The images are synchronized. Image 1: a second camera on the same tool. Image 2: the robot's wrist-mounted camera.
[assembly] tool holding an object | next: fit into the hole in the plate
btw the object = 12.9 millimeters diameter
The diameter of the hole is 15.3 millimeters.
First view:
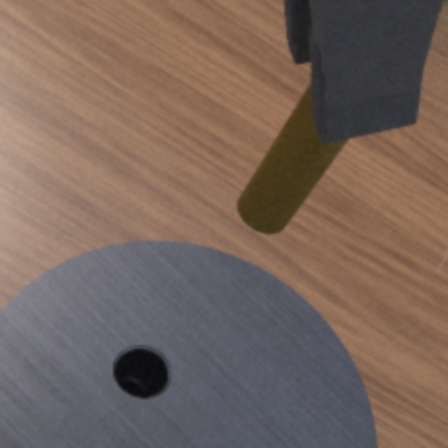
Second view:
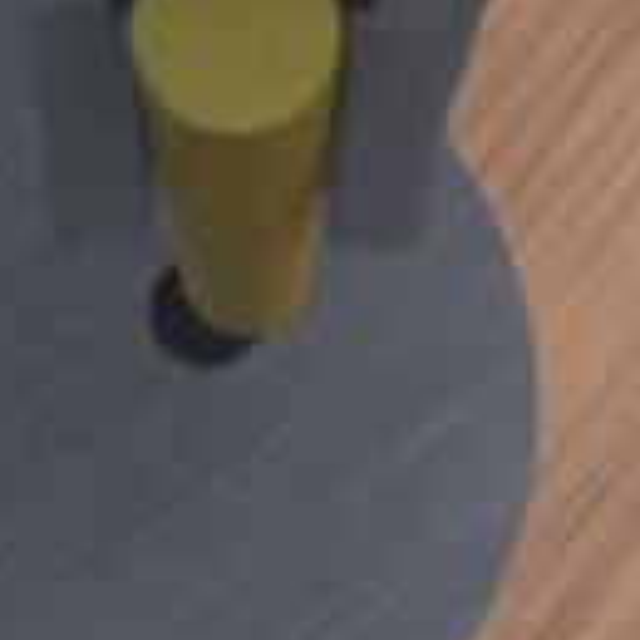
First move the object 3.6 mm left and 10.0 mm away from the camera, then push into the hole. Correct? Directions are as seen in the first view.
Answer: Not yet. That move goes the wrong way. Move the object 3.6 mm left and 10.0 mm toward the camera. Then push it straight in.

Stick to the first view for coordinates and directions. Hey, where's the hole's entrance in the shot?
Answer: (143, 371)

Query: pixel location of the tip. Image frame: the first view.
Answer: (262, 211)

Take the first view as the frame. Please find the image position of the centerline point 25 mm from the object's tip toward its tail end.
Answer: (308, 143)

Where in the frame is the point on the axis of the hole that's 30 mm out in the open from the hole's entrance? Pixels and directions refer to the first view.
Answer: (175, 319)

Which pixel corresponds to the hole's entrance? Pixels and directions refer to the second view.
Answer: (204, 309)

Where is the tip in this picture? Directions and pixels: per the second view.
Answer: (246, 272)

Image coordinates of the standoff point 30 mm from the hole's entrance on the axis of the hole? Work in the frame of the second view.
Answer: (199, 264)

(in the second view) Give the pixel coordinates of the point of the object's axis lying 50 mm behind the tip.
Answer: (240, 138)

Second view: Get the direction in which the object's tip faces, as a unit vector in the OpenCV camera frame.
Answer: [-0.01, 0.06, 1.00]

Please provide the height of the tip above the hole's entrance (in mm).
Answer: 70.5 mm

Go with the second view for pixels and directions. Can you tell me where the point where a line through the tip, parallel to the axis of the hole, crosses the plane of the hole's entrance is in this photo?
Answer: (246, 375)

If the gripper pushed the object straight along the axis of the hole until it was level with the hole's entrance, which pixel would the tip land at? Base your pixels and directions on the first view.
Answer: (170, 351)

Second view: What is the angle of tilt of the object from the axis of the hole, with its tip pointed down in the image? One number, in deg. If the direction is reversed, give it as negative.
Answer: 0

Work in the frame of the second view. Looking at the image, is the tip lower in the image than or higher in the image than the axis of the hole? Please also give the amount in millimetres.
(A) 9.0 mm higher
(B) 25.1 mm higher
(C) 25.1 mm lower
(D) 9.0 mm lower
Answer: D
